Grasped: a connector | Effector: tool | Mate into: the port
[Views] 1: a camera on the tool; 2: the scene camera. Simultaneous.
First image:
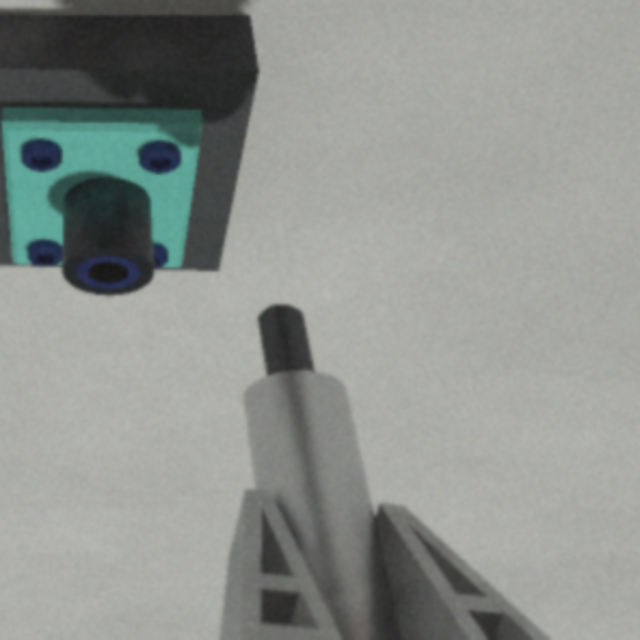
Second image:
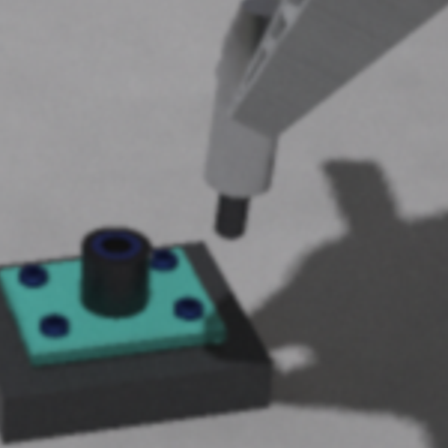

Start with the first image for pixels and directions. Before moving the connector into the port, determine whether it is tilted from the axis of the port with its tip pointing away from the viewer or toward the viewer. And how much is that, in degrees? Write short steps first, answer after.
If it were straight, the connector would be seen about 61° from end-on
It's seen about 59° from end-on
Its tail end leans 61 - 59 = 2° toward the viewer, so its tip points away from the viewer
=> 2° away
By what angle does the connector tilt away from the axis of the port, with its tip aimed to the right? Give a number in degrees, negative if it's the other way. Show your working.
Tip at (279, 312)
30 mm back along its center line: (326, 572)
If it were straight, that would be at (317, 578)
The difference has a component of 8.1 px to the right
At about 10.29 px/mm, that's 8.1 / 10.29 = 0.8 mm
Its tail end leans asin(0.8 / 30) = 2° that way, so its tip points to the left
=> -2
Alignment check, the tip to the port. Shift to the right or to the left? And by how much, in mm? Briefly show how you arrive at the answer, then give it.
Tip at (279, 312), port at (108, 272)
Gap along the axis ≈ 13.3 mm
Pushed straight in, it lands at (266, 220)
Its miss has a component of 161.9 px to the right
Scale that way ≈ 7.45 px/mm
Offset = 161.9 / 7.45 = 21.7 mm
=> 21.7 mm left
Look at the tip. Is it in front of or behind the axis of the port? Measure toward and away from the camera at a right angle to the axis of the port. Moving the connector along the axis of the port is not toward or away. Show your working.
The first image: tip at (279, 312), port at (108, 272)
The second image: tip at (228, 233), port at (116, 245)
Let g be the gap along the axis, d the offset away from the first image's camera, and s the offset to the right in the first image
s ≈ 21.7 mm
In the first image it looks 4.5 mm out along the axis: 0.86 g + 0.51 d - 0.04 s = 4.5
In the second image it looks 19.3 mm across the axis (right is positive): -0.91 d + 0.4 s = 19.3
Solving: g = 13.2 mm, d = -11.7 mm
=> in front
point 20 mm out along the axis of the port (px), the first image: (110, 408)
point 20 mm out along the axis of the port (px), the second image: (120, 151)
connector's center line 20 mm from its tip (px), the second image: (244, 133)
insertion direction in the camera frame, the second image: [0.00, 0.84, 0.54]
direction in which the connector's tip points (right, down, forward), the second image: [-0.06, 0.84, 0.54]
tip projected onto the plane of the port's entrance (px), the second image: (223, 297)
